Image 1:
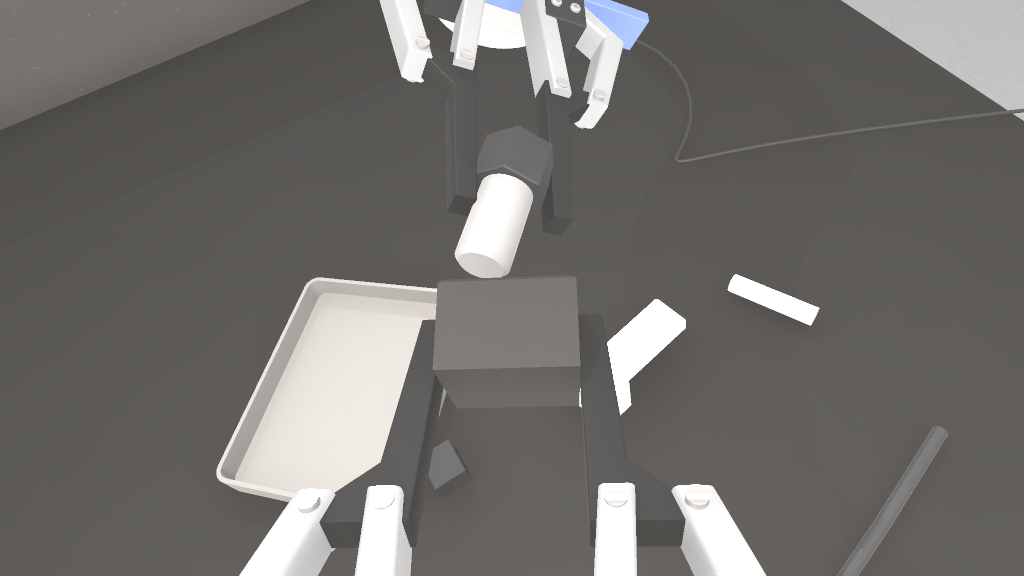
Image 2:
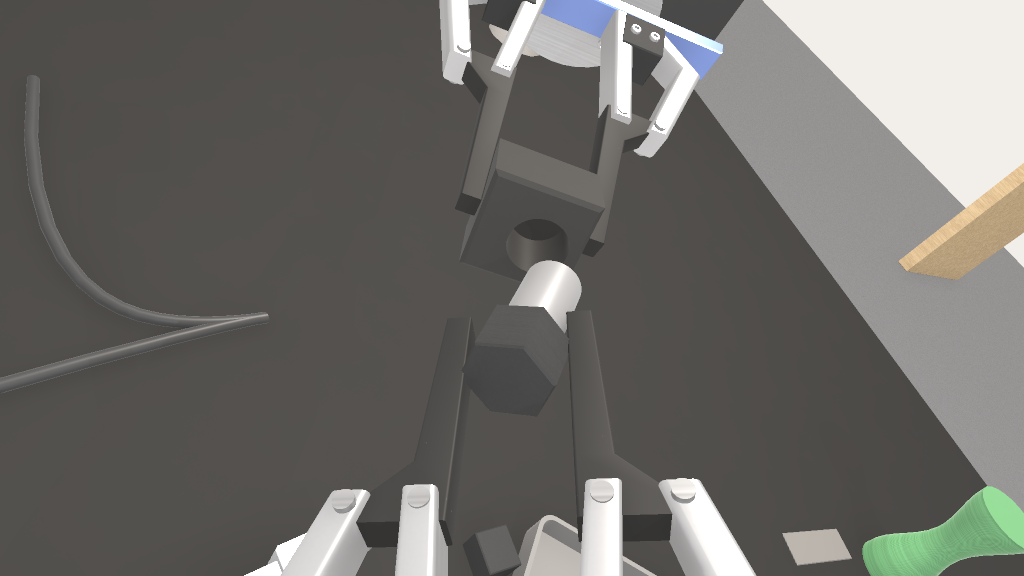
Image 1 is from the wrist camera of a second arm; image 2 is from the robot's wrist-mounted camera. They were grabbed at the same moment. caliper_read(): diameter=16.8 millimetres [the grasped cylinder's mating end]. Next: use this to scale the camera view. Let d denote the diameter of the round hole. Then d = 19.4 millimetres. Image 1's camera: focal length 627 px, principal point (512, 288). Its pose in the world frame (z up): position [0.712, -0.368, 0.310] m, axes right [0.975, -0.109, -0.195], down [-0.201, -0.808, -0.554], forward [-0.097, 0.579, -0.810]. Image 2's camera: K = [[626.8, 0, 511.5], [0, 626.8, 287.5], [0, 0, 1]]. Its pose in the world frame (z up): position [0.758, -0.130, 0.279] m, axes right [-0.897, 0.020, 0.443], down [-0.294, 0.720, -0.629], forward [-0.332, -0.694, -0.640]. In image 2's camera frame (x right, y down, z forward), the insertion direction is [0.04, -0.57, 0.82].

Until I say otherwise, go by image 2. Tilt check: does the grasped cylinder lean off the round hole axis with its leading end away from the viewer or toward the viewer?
Away

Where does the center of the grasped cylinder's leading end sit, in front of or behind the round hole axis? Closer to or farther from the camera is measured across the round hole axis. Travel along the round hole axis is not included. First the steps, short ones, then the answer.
Image 2: leading end at (554, 282), round hole at (537, 246)
Image 1: leading end at (480, 266), round hole at (500, 306)
Let g be the gap along the axis, d the offset away from image 2's camera, and s the offset to the right in image 2
s ≈ 4.9 mm
In image 2 it looks 10.5 mm out along the axis: 0.52 g + 0.86 d - 0.02 s = 10.5
In image 1 it looks 11.5 mm out along the axis: 0.91 g - 0.39 d + 0.12 s = 11.5
Solving: g = 13.7 mm, d = 4.0 mm
=> Behind

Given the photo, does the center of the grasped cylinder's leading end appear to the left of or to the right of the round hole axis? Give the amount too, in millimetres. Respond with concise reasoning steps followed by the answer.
Leading end at (554, 282), round hole at (537, 246)
Gap along the axis ≈ 13.7 mm
Pushed straight in, it lands at (553, 257)
Its miss has a component of 15.9 px to the right
Scale that way ≈ 3.25 px/mm
Offset = 15.9 / 3.25 = 4.9 mm
=> Right, 4.9 mm

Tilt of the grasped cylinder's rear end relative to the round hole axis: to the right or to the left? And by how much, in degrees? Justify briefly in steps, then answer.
Leading end at (554, 282)
30 mm back along its center line: (524, 344)
If it were straight, that would be at (556, 350)
The difference has a component of 32.2 px to the left
At about 3.96 px/mm, that's 32.2 / 3.96 = 8.1 mm
Its rear end leans asin(8.1 / 30) = 16° that way, so its leading end points to the right
=> Left, 16 degrees
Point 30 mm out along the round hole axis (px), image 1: (501, 213)
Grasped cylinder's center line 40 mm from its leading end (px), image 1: (517, 162)
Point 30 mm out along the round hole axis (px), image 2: (537, 304)
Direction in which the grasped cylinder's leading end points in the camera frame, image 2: [0.31, -0.53, 0.79]
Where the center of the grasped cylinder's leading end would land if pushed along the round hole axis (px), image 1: (479, 309)

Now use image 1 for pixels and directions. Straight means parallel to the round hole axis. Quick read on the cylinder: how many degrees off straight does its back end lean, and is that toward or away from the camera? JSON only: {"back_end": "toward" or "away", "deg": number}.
{"back_end": "away", "deg": 3}

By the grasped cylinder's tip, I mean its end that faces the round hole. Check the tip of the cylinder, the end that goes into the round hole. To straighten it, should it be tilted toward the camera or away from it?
Away from it
